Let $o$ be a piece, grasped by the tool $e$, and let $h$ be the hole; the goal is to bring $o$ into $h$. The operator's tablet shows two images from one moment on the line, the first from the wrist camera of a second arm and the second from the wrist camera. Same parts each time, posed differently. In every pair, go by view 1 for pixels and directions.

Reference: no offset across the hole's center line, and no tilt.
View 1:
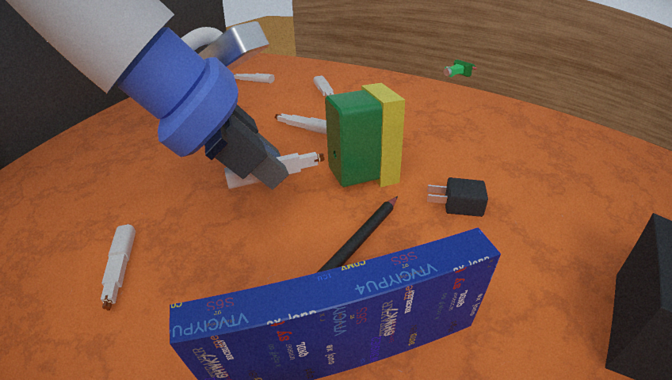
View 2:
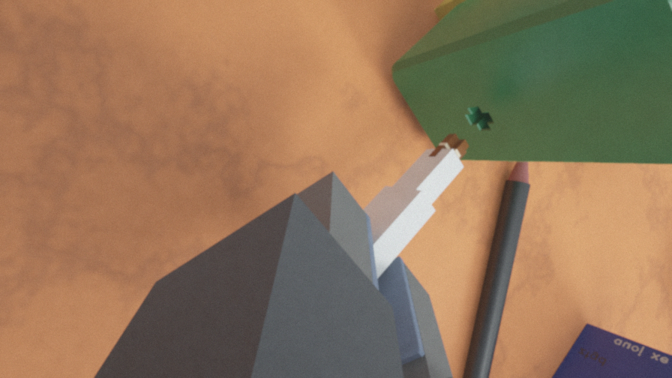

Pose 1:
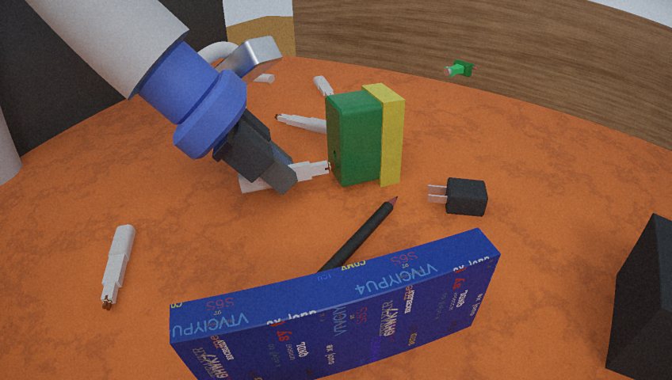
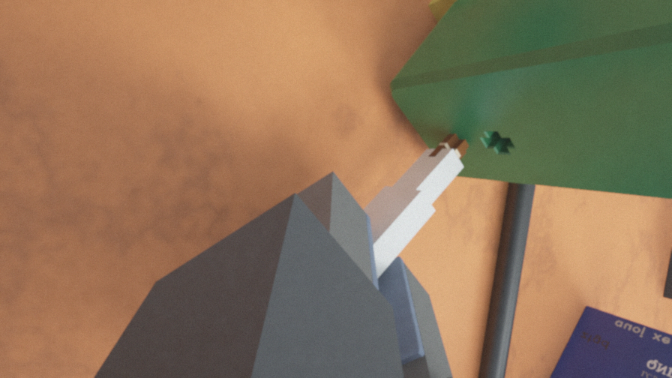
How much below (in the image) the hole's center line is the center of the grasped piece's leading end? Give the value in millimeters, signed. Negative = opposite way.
+9
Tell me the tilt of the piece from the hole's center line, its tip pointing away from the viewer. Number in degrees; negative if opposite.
-7
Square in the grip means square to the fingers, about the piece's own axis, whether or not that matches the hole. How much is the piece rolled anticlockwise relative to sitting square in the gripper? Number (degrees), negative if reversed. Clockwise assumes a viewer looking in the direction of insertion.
0
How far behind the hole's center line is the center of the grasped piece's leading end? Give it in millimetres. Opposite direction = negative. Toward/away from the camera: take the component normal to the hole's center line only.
+6
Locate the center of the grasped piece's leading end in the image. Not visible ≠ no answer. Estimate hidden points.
(334, 165)
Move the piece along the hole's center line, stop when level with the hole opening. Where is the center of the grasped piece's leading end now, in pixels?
(335, 165)
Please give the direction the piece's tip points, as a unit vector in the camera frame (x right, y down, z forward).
[0.97, -0.19, 0.14]

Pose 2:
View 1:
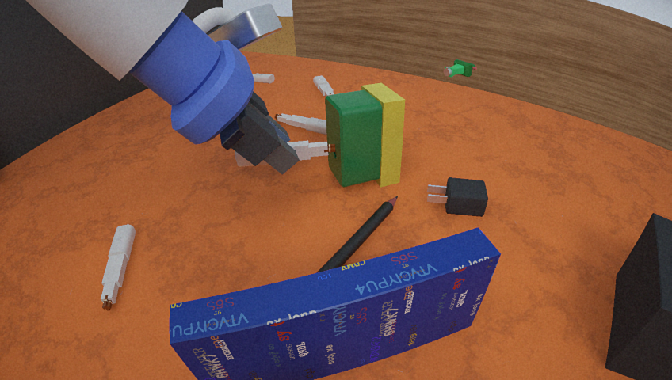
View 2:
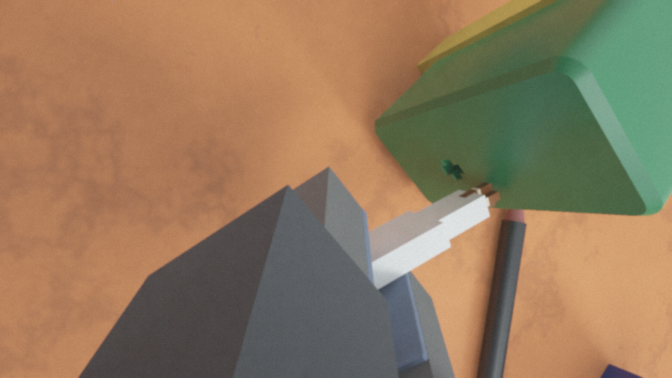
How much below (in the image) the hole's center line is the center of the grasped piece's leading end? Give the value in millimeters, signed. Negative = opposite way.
-5
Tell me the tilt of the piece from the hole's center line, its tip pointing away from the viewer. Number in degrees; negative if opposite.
-18
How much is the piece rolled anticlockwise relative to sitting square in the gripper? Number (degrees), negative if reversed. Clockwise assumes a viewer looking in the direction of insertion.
+1
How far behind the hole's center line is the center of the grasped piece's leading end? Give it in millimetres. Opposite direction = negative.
-12
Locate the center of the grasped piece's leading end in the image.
(335, 147)
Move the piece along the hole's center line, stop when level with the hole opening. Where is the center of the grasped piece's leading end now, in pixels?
(337, 147)
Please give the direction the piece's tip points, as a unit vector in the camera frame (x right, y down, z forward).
[1.00, -0.08, -0.04]

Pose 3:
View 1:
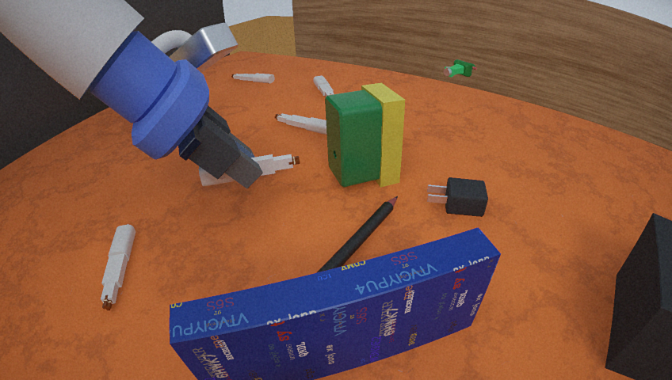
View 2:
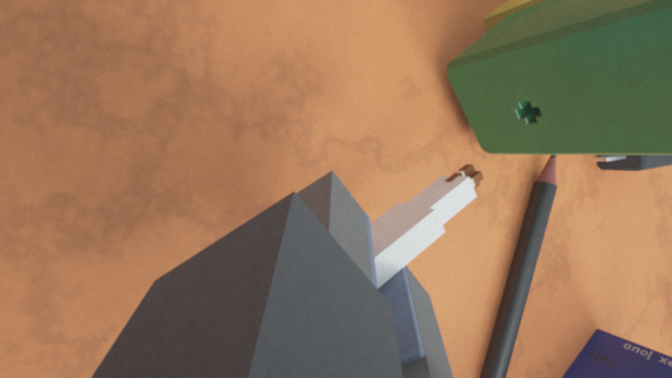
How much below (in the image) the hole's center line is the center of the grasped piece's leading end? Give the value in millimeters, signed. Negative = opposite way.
-2
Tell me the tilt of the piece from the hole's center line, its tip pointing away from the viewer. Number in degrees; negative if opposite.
-5
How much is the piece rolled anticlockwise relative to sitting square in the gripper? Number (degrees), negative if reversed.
0
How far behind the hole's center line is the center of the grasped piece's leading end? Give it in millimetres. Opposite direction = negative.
-1
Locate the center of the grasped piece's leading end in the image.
(299, 159)
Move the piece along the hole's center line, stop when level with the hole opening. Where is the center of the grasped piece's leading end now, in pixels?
(334, 152)
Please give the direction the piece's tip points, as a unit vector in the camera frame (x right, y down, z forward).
[0.97, -0.16, 0.16]

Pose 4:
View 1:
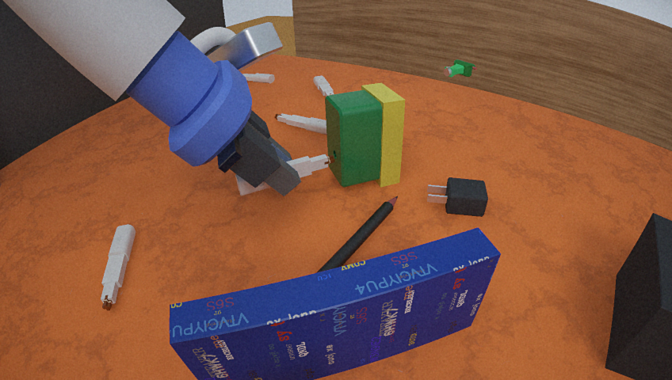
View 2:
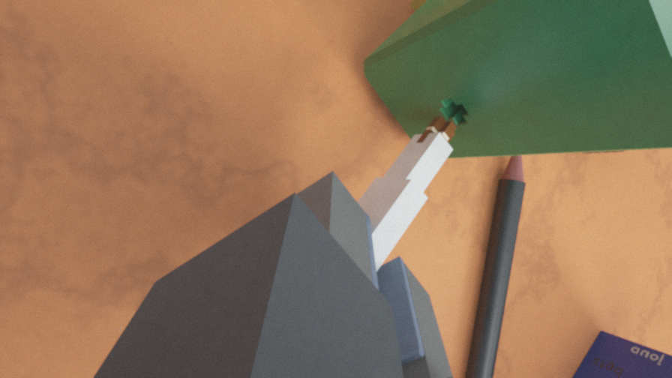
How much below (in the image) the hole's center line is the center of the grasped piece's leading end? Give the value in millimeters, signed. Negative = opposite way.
+3
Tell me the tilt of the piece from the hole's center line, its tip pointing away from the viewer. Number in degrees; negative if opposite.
+5
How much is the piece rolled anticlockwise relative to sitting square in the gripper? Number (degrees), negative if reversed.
+1
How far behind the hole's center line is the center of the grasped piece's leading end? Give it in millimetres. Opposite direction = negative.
0
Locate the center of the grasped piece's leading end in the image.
(333, 158)
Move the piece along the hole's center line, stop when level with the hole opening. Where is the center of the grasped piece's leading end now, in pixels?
(335, 158)
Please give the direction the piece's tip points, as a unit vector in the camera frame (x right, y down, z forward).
[0.91, -0.28, 0.32]
